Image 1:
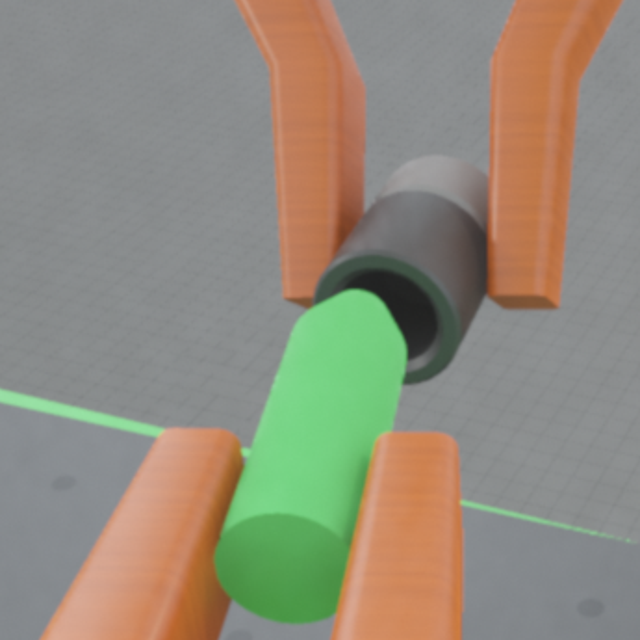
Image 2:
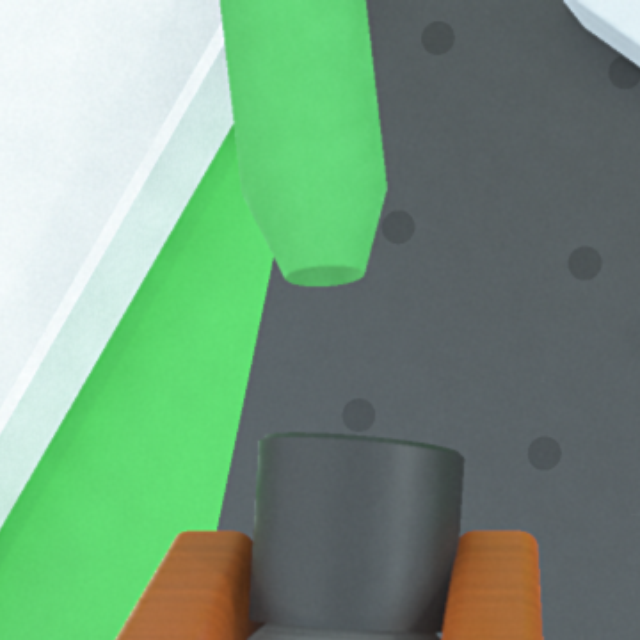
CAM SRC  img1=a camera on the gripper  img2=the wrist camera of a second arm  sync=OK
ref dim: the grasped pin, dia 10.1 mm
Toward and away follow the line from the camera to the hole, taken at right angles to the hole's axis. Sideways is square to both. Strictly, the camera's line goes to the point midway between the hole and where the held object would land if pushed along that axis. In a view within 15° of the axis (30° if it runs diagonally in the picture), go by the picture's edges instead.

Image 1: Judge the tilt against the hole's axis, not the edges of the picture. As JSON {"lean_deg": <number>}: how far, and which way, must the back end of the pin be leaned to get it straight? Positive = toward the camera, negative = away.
{"lean_deg": -6}
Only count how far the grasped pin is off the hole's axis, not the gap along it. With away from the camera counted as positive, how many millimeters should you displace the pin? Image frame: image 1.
7 mm
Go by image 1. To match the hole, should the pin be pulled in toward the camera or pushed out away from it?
Pushed out
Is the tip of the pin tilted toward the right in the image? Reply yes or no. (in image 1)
no
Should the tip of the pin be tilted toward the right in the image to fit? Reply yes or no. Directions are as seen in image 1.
yes
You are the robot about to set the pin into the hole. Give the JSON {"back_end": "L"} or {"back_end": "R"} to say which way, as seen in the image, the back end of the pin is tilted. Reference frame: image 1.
{"back_end": "R"}
